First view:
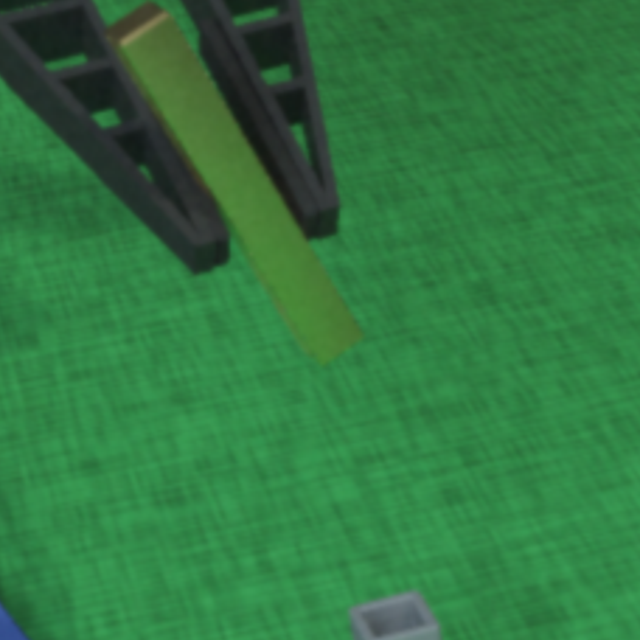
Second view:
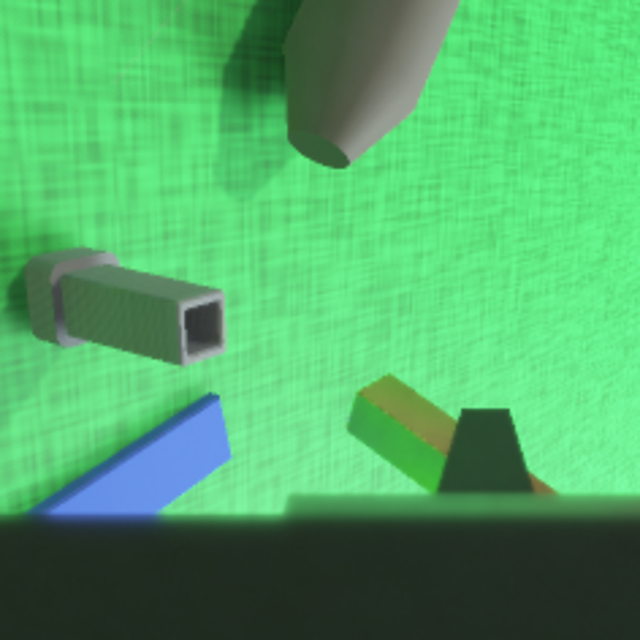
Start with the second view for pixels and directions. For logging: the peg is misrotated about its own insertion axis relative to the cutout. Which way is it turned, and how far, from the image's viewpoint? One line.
counterclockwise 7.7 degrees

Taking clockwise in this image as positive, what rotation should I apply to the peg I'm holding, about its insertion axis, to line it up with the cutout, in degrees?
+7.7°

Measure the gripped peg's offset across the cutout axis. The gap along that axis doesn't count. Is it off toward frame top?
No

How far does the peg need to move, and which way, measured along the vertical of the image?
4.4 mm toward the top

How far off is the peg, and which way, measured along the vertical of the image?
4.4 mm toward the bottom

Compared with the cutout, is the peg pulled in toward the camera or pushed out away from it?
Pulled in

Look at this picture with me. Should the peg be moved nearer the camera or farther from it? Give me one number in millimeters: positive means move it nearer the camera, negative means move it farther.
-9.0 mm

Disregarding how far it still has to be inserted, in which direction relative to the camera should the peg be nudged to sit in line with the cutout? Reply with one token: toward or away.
away

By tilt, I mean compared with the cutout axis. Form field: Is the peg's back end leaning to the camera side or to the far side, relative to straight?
The back end leans 7.2° to the far side.

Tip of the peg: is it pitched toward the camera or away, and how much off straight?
Toward, 7.2°

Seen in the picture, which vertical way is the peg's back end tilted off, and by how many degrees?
Down, 19.5°

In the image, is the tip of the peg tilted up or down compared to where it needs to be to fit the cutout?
up

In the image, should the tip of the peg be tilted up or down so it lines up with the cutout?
down
